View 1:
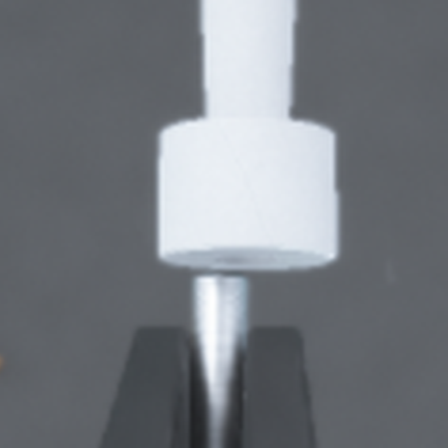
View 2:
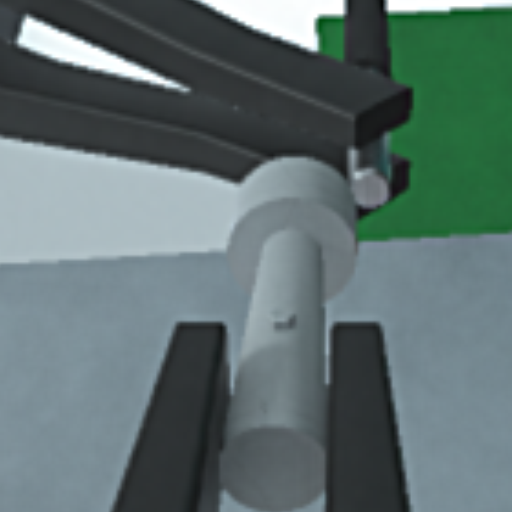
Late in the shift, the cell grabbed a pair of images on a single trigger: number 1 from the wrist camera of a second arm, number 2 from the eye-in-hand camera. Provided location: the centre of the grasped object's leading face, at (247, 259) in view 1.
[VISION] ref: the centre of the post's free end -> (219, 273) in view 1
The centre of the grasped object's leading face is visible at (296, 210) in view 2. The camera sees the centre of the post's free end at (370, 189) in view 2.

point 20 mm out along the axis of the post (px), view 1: (221, 66)
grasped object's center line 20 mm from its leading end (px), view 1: (248, 35)
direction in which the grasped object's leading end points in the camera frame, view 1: [0.00, 0.99, -0.12]
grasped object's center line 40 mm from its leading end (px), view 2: (278, 411)
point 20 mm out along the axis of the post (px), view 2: (372, 275)
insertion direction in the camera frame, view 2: [-0.02, -0.51, 0.86]
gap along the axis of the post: 0.2 mm
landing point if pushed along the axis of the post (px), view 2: (296, 210)
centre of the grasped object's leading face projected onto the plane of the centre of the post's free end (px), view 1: (247, 261)
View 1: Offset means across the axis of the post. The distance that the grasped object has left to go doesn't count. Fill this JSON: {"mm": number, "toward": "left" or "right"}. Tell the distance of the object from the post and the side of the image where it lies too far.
{"mm": 2.5, "toward": "right"}
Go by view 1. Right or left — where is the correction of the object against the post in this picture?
Left
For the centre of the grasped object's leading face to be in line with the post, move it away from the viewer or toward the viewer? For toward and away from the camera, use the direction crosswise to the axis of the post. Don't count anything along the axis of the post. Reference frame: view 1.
away
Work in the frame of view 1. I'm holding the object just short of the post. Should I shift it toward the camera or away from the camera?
I should shift it away from the camera.
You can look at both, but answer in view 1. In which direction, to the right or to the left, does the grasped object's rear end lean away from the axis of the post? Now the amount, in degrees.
0°
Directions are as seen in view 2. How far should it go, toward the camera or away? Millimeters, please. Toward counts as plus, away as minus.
+3.2 mm
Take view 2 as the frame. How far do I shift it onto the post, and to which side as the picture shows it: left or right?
9.1 mm to the right
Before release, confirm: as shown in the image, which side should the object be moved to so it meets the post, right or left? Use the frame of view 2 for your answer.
Right
